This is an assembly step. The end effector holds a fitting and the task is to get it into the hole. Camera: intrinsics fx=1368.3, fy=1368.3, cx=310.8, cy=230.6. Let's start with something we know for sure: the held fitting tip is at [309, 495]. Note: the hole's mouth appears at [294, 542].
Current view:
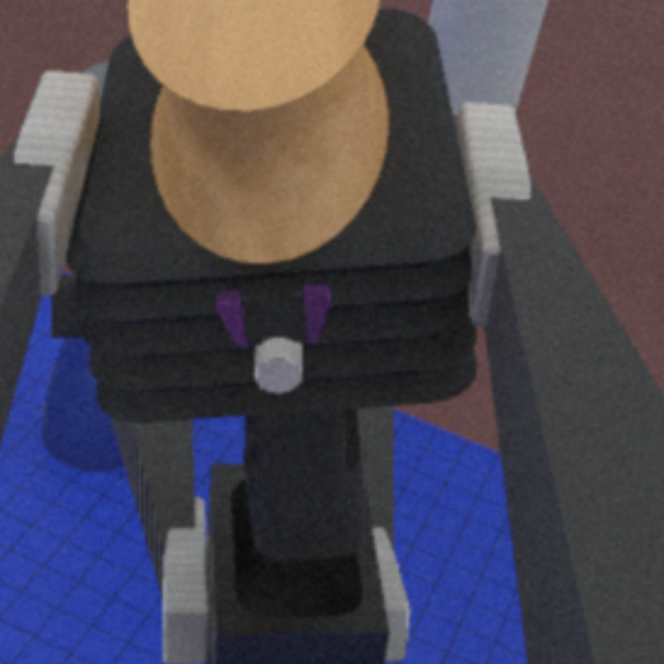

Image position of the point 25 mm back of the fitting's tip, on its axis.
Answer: [295, 358]
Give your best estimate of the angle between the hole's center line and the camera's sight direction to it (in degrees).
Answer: 44
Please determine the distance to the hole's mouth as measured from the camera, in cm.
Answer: 19.4 cm
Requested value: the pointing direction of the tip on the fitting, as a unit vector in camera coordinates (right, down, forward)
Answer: [0.07, 0.82, 0.57]
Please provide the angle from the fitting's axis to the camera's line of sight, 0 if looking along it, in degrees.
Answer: 45
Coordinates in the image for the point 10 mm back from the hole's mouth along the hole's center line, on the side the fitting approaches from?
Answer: [300, 489]
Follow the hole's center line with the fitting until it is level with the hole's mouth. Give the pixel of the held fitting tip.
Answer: [307, 515]
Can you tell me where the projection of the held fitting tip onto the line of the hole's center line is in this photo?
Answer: [296, 522]
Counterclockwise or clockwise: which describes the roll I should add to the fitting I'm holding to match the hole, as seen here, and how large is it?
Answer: Counterclockwise, 4°.
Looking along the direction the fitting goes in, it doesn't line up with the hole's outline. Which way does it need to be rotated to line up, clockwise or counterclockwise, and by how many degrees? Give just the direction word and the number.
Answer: counterclockwise 4
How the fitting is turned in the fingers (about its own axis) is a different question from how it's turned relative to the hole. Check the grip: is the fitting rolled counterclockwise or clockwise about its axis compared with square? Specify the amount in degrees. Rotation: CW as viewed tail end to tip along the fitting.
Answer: 2° counterclockwise
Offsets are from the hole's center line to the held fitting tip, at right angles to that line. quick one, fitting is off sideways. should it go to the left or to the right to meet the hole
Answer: to the left
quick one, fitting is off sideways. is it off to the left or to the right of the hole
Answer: to the right
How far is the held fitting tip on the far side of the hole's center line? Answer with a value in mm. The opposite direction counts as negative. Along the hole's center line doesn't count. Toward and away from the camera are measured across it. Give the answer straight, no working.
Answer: +5.3
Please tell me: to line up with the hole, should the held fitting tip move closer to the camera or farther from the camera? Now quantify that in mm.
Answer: 5.3 mm closer
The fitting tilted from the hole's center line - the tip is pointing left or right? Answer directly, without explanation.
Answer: right
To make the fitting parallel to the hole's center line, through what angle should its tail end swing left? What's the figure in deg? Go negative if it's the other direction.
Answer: -9
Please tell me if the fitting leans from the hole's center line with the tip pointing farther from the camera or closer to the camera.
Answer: farther
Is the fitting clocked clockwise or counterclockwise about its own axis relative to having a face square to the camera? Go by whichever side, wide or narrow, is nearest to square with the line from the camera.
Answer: clockwise
